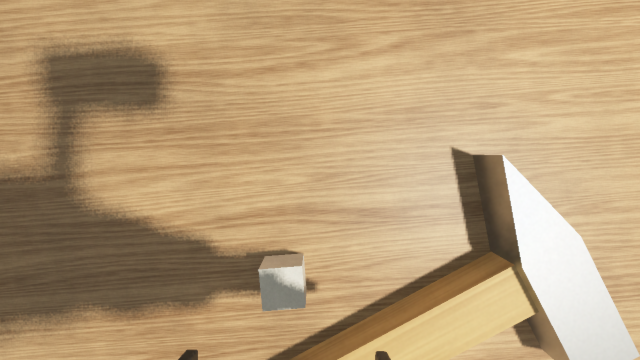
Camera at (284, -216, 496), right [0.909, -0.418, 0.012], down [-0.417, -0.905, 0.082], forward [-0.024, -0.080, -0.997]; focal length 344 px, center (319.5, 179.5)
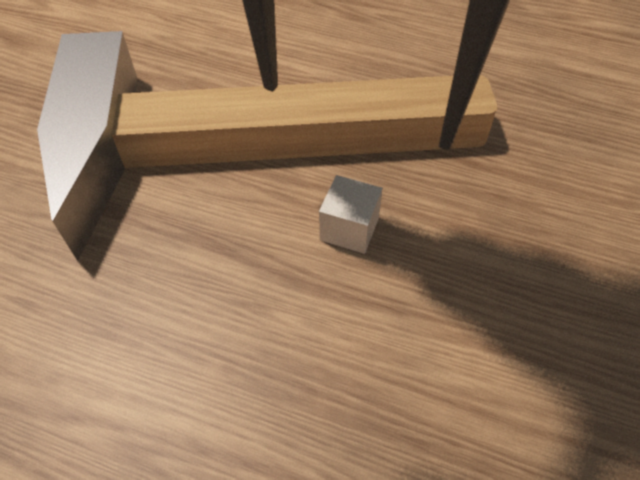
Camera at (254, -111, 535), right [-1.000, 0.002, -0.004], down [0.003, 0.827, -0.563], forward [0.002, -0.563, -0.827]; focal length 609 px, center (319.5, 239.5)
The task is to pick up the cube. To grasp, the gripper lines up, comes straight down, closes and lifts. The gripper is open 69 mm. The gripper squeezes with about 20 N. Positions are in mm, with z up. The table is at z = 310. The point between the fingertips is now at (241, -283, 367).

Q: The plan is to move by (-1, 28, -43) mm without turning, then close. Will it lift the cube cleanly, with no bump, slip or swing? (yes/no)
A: no

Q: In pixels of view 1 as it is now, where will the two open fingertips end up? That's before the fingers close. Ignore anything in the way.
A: (200, 258) and (336, 260)
